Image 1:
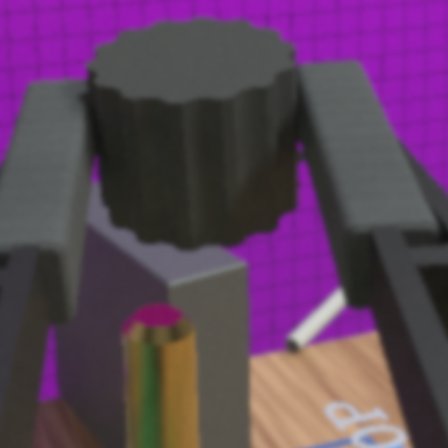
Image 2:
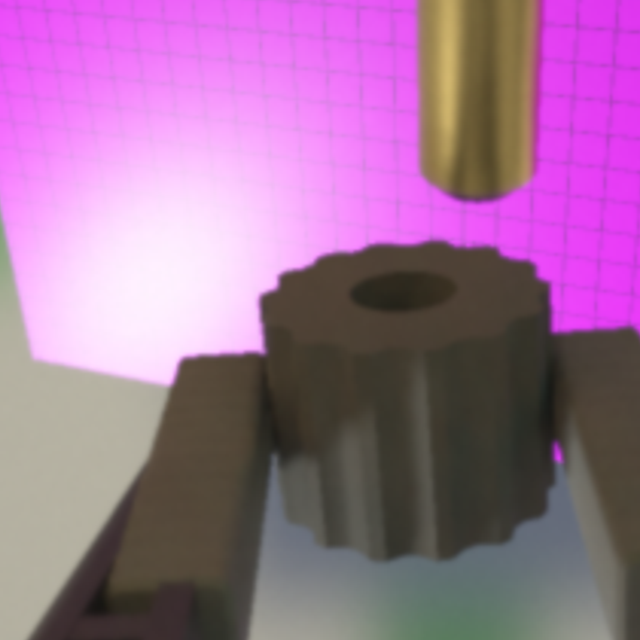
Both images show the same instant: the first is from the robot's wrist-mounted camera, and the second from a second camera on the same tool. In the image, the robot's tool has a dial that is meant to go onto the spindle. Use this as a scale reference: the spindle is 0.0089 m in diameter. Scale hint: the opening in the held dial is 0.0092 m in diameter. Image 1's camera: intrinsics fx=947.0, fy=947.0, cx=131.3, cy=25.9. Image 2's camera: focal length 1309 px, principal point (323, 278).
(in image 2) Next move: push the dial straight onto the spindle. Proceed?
No. Tilt the dial's back end 3 deg to the left and 12 deg away from the viewer, pivoting on its leading end. Shift the dial 6.0 mm to the right and 5.5 mm toward the viewer. Then push it straight on.
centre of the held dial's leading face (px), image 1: (200, 193)
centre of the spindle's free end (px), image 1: (158, 315)
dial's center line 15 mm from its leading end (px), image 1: (192, 85)
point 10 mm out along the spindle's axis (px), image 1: (155, 238)
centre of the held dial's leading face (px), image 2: (402, 290)
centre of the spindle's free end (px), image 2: (477, 183)
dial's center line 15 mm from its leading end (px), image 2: (413, 445)
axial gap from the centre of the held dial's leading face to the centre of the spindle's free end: 13.5 mm
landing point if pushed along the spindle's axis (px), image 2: (399, 150)
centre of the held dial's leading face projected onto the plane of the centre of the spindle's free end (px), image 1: (203, 293)
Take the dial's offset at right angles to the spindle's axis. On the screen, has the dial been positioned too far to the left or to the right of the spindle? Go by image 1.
It has been positioned too far to the right.
